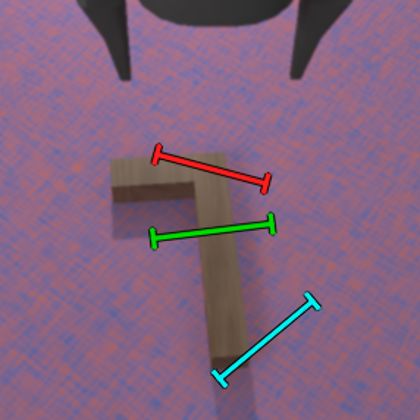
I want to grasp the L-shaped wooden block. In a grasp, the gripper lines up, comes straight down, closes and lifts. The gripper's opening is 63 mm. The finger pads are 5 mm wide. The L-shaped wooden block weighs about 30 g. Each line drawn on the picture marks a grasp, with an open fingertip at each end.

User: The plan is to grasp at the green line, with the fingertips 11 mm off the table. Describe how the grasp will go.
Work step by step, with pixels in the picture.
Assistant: Open fingertips: [153, 238] and [271, 223]
Way in: clear.
The fingers overlap it by 6 mm from their tips.
Width at the pads: 17 mm
Once gripped, the pads press on it head-on.
Weight: about 30 g
Center of mass: [199, 234], 8 mm horizontally from the middle of where it's gripped
The pads can hold that.
Answer: It's held firmly, and lifts cleanly.
